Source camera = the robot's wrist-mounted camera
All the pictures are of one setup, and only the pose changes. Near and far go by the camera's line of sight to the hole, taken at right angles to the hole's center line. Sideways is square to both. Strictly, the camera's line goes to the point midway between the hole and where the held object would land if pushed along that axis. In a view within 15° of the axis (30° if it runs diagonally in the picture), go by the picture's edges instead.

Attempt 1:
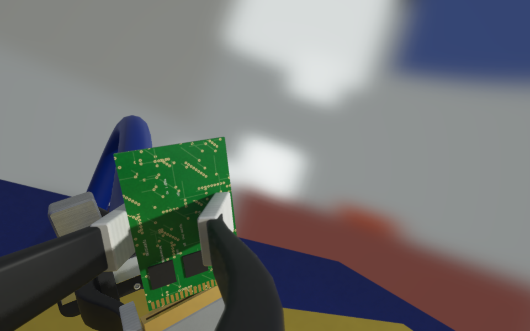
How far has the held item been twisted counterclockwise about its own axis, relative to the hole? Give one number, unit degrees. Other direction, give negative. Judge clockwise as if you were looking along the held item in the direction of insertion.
-12
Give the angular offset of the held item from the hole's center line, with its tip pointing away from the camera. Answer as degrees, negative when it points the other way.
2
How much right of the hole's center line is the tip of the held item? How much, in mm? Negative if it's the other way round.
2
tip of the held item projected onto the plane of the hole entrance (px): [198, 293]
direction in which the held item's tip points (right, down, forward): [0.08, 0.96, 0.25]

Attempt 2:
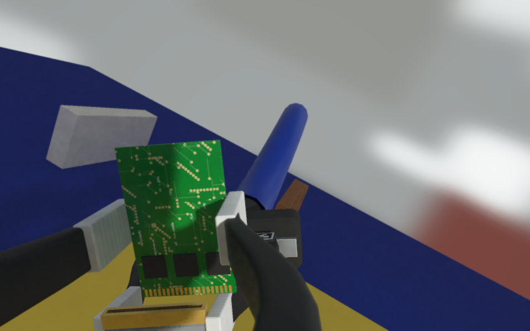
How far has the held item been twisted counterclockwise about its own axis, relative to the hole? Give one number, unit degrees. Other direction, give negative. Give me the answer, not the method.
-1
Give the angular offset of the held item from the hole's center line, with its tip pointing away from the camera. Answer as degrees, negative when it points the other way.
0
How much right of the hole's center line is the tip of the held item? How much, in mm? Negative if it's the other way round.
16
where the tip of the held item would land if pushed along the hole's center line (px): [191, 302]
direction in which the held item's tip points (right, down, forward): [0.08, 0.97, 0.21]

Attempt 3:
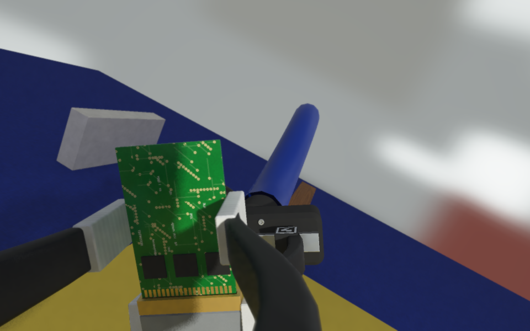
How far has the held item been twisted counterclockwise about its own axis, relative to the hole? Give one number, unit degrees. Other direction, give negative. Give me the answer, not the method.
0
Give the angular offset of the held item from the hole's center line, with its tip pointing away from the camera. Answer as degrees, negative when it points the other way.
0
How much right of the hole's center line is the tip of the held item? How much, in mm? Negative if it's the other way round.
0
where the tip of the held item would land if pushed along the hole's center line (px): [189, 294]
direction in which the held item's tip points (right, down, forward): [0.08, 0.98, 0.20]

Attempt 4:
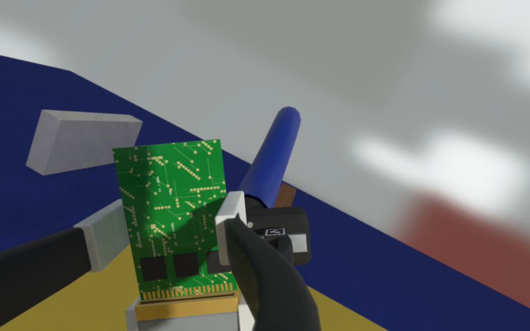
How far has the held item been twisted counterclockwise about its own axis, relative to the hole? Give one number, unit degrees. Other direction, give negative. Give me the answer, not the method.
1
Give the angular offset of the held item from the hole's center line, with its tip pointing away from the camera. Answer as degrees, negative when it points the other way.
0
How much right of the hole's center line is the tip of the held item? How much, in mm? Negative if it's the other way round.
1
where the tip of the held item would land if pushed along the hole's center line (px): [190, 301]
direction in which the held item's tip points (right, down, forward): [0.08, 0.98, 0.20]
